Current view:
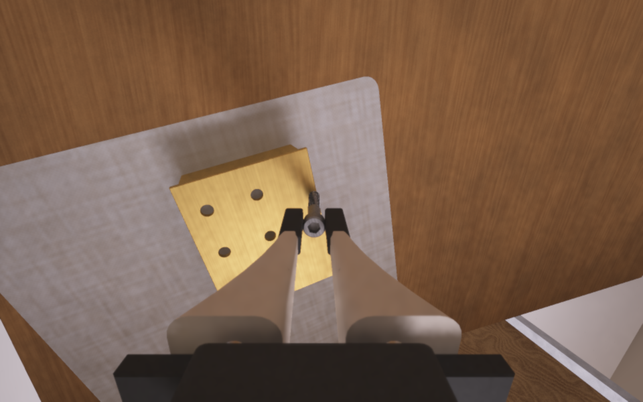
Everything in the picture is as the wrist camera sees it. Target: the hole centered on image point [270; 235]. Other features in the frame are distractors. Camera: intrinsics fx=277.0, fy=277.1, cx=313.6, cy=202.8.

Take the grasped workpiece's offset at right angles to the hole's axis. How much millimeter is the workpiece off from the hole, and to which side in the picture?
33 mm to the right

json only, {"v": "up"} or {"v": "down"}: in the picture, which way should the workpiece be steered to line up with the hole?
{"v": "down"}

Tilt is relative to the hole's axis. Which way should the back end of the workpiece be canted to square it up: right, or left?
It should be canted right.

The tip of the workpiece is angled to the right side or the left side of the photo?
It is angled to the right side.

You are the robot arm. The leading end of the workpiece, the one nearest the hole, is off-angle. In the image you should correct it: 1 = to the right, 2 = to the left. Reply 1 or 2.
2
